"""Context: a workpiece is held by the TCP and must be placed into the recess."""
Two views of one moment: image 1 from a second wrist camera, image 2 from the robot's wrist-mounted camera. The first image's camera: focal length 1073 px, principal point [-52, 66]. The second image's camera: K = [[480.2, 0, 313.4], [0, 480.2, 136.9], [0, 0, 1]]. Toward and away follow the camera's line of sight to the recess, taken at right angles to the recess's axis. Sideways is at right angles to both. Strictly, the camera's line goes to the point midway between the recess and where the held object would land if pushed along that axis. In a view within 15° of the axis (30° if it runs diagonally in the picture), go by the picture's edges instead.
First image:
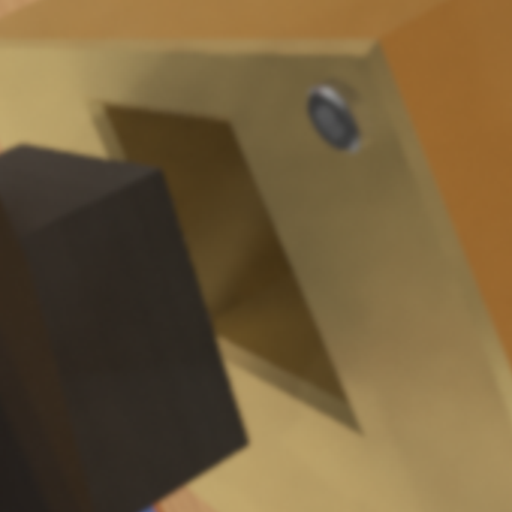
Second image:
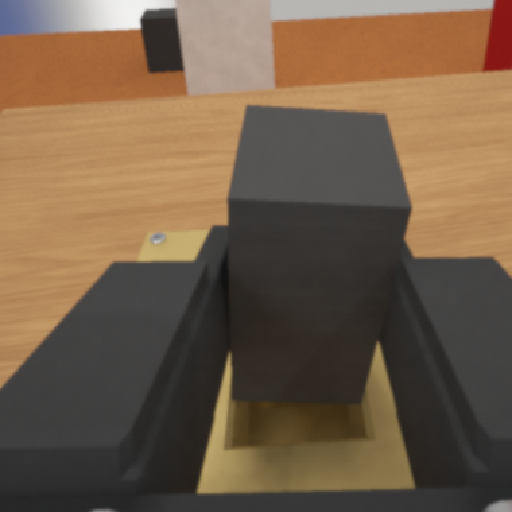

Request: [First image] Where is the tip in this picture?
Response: [127, 277]
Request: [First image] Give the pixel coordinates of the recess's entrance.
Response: [205, 246]
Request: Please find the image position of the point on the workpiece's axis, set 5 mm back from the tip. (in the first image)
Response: [89, 297]
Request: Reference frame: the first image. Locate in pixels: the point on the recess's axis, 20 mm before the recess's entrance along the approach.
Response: [47, 340]
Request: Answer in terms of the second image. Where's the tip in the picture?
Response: [297, 344]
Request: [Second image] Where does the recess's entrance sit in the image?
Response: [297, 376]
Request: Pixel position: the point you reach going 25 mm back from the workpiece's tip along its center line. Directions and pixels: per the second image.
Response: [304, 277]
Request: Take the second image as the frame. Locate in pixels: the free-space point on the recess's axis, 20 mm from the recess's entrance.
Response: [295, 320]
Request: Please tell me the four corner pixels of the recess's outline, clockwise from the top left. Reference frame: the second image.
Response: [240, 330], [350, 324], [367, 433], [230, 443]
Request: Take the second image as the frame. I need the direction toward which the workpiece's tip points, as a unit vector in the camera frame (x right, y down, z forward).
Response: [-0.08, 0.83, 0.55]
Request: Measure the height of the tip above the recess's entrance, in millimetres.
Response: 8.5
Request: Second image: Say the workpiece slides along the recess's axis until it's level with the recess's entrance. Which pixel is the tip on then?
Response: [298, 367]
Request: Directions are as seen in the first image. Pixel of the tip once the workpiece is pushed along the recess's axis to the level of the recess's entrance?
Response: [192, 239]
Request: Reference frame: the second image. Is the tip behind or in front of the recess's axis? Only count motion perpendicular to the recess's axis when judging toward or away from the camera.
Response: Behind
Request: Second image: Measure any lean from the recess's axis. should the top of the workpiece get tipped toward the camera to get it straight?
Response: no
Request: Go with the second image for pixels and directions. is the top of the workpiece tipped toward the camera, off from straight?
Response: yes
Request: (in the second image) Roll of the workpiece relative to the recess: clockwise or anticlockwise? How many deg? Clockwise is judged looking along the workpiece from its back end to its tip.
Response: 2 degrees clockwise
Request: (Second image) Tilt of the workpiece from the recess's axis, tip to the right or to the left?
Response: Left
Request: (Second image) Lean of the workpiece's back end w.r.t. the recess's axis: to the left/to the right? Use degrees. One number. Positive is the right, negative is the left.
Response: 5
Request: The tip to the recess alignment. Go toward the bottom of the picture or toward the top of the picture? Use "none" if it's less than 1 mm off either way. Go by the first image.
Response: Down
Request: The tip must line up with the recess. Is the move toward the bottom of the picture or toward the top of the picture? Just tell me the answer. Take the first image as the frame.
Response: Down
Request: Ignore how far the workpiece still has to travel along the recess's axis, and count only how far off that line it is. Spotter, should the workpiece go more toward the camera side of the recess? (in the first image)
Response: Yes
